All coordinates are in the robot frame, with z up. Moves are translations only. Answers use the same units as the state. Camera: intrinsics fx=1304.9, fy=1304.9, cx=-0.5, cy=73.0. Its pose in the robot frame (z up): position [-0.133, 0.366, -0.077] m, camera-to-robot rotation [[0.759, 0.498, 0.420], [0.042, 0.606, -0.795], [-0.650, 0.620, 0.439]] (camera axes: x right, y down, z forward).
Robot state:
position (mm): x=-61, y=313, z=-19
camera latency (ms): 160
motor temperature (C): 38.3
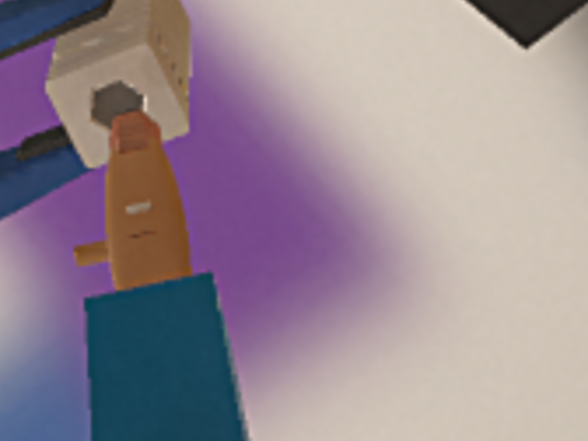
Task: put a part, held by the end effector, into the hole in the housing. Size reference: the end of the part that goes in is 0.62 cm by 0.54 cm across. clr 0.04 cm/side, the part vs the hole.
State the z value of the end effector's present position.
-19
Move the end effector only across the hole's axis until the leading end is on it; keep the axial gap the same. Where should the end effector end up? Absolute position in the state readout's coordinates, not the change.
x=-62, y=313, z=-17
